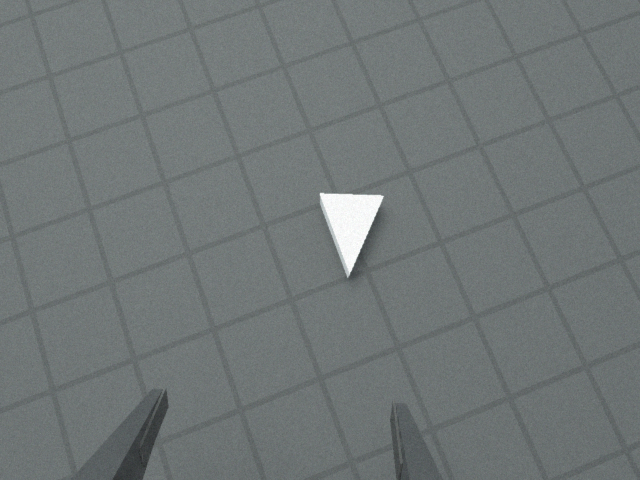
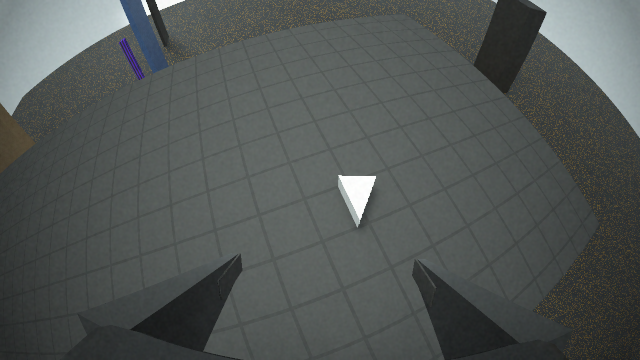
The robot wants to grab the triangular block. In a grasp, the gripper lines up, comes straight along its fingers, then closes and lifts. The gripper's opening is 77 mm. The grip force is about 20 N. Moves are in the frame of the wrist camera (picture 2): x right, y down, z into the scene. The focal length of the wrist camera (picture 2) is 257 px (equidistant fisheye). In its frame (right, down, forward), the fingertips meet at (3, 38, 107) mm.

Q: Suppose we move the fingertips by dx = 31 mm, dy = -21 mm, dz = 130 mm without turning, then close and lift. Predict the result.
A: It's held firmly, and lifts cleanly.
